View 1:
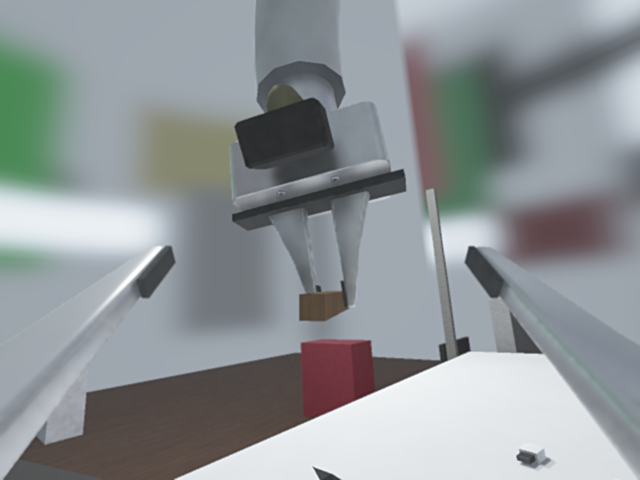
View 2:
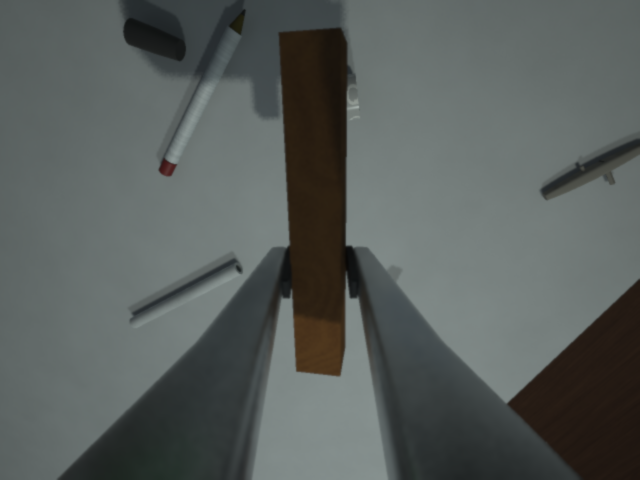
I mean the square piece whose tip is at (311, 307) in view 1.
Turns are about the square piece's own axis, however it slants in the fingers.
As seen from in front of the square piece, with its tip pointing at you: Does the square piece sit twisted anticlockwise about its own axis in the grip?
no
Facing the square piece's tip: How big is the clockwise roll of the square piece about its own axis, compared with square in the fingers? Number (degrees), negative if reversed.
10
